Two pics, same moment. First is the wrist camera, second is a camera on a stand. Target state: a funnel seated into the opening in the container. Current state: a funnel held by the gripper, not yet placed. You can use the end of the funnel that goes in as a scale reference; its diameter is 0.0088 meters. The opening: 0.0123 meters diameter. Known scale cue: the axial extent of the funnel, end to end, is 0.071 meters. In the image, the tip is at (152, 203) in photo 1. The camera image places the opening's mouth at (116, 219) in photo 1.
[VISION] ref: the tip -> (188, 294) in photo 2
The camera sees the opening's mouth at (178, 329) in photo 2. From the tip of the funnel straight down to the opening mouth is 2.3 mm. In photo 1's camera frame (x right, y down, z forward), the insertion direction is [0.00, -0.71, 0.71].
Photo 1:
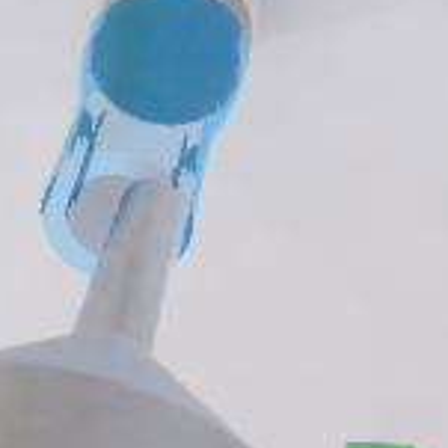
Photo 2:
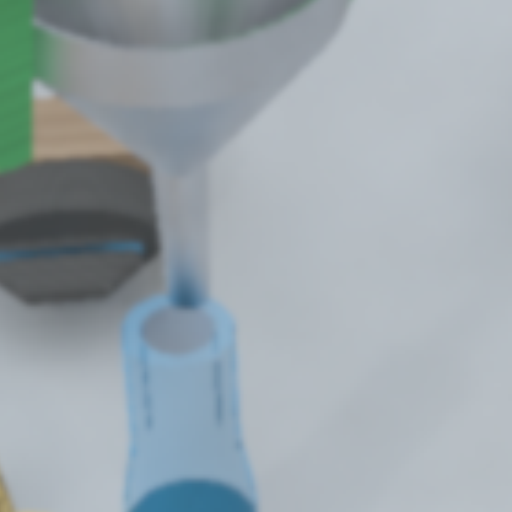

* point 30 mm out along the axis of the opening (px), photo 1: (72, 372)
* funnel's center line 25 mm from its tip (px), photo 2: (180, 178)
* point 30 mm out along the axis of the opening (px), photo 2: (168, 183)
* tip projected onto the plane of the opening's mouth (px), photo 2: (189, 305)
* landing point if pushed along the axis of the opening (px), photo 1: (155, 193)
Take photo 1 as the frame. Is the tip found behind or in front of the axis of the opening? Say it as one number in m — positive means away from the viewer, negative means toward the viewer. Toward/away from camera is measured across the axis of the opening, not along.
-0.0049
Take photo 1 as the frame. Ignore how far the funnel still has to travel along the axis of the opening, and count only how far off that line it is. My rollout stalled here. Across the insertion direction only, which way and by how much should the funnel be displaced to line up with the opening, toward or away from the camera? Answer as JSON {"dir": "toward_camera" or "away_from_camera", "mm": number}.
{"dir": "away_from_camera", "mm": 4.9}
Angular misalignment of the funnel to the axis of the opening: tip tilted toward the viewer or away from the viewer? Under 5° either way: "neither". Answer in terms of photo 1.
neither
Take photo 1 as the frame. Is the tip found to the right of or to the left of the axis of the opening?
right
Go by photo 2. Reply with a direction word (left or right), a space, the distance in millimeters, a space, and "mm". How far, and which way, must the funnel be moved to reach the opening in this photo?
left 2.1 mm
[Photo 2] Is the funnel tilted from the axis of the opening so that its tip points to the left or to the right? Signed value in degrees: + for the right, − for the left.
0
